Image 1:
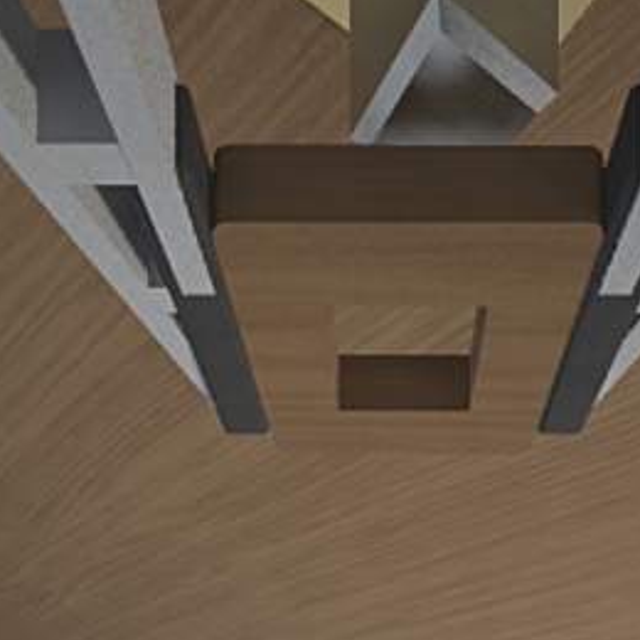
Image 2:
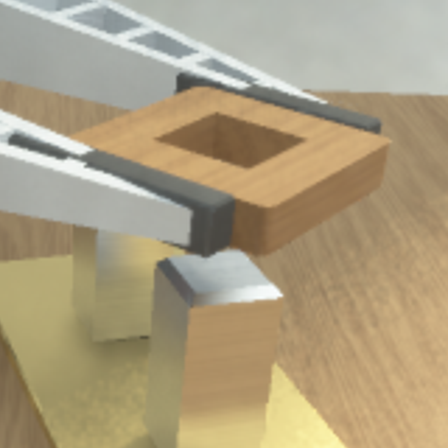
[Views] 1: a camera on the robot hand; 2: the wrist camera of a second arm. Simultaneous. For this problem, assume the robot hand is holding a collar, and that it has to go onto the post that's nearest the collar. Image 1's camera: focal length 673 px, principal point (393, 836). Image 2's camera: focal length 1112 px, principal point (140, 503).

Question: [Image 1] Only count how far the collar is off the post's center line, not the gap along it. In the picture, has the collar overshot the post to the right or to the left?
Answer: It has overshot to the left.
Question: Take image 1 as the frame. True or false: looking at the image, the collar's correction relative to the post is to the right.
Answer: True
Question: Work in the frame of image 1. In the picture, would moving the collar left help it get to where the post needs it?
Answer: No
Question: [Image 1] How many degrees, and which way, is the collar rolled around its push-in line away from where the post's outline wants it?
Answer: 34° counterclockwise.
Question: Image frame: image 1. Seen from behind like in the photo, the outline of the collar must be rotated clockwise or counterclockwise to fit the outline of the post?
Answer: clockwise
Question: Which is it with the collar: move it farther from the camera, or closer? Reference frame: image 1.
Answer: Move it closer to the camera, 3 mm.
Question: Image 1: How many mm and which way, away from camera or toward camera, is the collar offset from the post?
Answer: 3 mm away from the camera.
